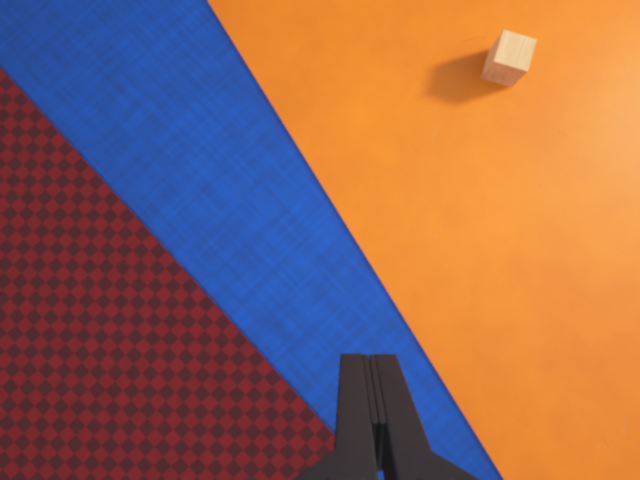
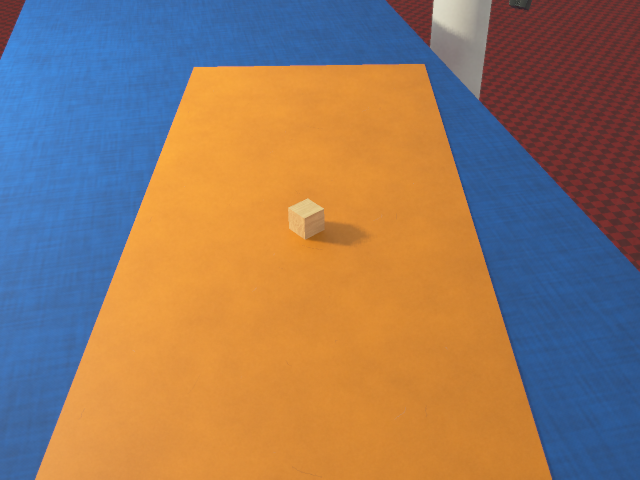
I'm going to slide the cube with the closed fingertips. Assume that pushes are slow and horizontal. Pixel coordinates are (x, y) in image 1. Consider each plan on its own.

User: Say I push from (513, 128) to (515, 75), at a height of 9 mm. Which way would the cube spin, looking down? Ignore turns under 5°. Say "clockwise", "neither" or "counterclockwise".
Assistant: counterclockwise

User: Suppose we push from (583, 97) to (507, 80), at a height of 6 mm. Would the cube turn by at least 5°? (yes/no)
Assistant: yes

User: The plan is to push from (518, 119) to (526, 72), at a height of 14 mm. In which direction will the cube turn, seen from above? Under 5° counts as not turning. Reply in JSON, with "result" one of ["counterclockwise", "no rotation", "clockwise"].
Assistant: {"result": "counterclockwise"}

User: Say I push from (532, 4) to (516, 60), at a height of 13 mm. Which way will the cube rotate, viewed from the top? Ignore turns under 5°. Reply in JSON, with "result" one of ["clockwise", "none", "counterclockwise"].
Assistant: {"result": "clockwise"}

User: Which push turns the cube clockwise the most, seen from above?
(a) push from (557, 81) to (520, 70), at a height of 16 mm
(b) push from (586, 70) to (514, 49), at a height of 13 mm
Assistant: (a)

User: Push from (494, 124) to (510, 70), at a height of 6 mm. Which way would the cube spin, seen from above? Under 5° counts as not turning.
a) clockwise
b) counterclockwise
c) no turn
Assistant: b
